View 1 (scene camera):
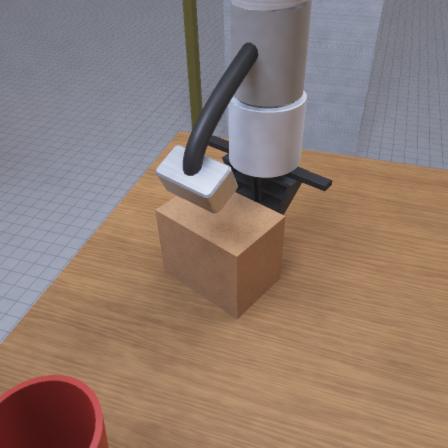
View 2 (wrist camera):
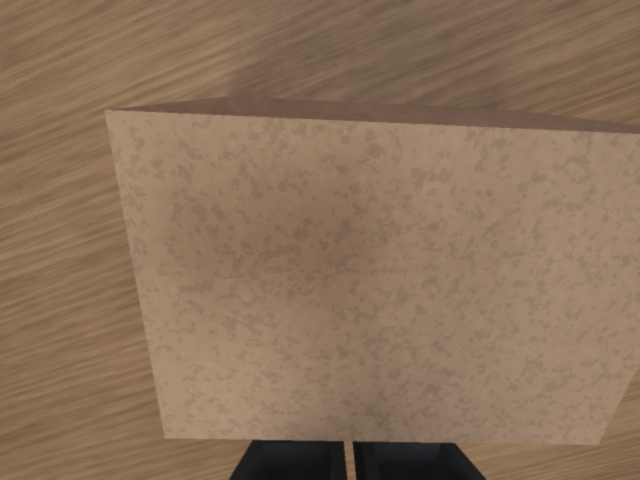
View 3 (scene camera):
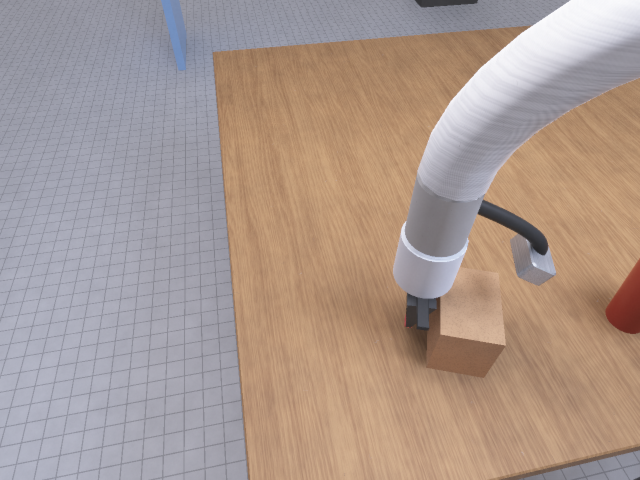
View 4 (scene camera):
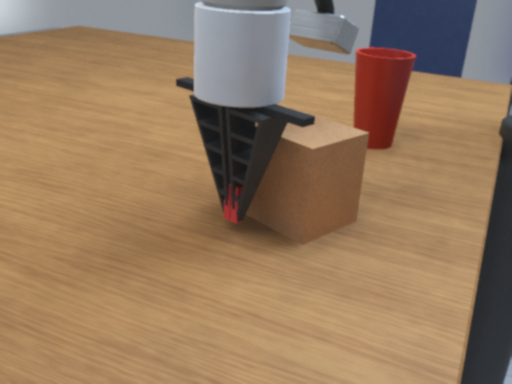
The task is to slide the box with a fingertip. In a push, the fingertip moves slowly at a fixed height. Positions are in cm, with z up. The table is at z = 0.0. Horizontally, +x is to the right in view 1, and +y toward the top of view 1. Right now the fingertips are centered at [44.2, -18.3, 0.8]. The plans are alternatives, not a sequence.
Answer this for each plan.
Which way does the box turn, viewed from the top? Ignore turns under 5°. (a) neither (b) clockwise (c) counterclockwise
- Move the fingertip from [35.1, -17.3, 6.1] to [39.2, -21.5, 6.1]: a
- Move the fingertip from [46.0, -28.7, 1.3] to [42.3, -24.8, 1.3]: a
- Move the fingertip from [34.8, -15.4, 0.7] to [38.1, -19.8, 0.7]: a
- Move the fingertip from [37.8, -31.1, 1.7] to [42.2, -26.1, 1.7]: c
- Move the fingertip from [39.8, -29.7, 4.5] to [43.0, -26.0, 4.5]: c
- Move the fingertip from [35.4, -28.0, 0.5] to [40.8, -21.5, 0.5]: a
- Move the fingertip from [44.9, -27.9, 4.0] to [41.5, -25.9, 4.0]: b
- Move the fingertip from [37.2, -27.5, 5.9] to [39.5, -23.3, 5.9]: a
